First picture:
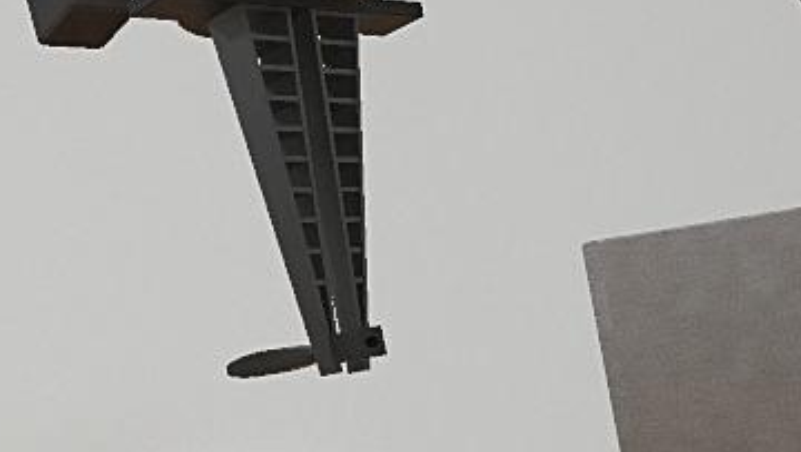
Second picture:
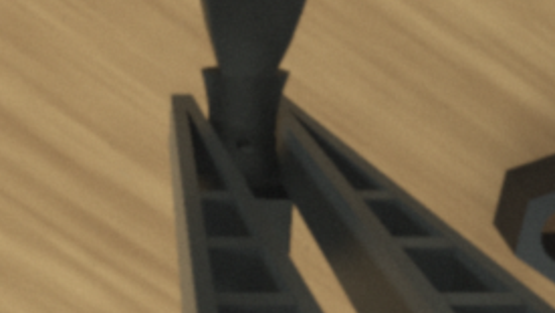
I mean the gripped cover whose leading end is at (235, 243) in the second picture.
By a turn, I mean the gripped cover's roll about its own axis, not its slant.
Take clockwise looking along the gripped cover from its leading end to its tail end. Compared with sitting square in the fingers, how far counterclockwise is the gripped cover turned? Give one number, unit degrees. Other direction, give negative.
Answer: 3.2
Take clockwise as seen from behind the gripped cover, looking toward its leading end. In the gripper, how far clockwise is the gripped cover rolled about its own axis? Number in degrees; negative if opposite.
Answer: 3.2
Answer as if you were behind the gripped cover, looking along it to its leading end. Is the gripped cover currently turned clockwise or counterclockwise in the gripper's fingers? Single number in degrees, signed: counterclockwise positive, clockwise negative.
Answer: -3.2
